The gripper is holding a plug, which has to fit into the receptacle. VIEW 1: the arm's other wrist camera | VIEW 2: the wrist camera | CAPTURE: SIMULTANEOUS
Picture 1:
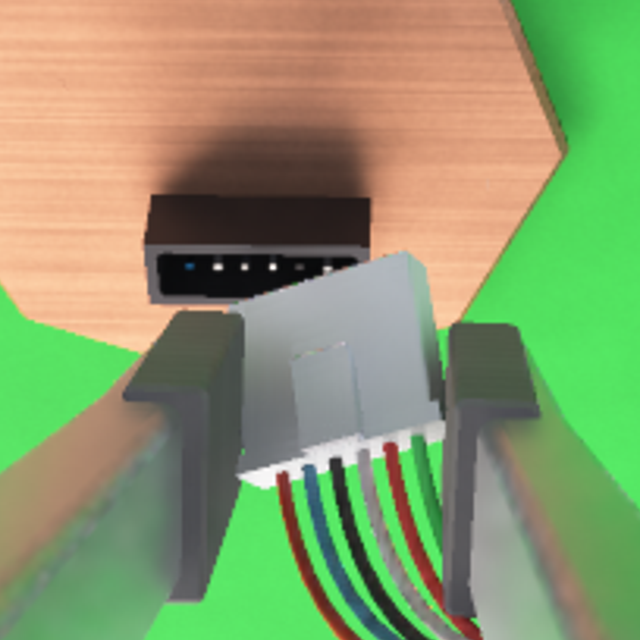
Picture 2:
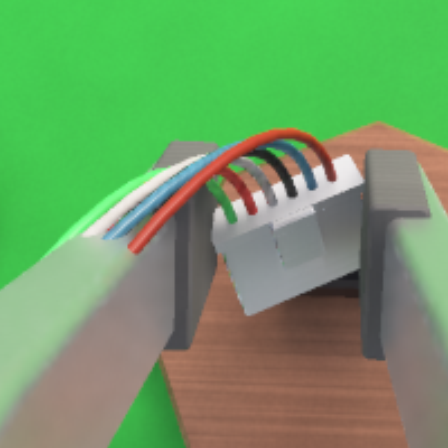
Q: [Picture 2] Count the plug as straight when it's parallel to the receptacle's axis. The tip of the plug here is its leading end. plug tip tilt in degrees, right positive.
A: 8

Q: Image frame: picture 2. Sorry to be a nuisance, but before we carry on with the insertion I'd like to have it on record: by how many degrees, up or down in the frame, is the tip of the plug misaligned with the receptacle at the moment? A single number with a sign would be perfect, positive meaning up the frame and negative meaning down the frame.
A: -24°

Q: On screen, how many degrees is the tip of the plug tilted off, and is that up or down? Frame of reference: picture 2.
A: 24°, down

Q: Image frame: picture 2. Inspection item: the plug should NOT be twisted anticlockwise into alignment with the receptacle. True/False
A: True

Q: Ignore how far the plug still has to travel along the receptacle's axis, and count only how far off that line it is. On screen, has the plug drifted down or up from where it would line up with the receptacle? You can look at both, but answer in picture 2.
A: Down

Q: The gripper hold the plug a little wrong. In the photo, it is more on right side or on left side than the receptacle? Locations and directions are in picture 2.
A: Left side

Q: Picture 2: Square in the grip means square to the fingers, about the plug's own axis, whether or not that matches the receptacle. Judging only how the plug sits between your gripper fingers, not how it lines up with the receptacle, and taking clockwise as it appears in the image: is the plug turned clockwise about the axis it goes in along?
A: No

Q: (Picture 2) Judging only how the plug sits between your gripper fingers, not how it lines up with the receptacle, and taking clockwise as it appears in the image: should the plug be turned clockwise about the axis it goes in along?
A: Yes
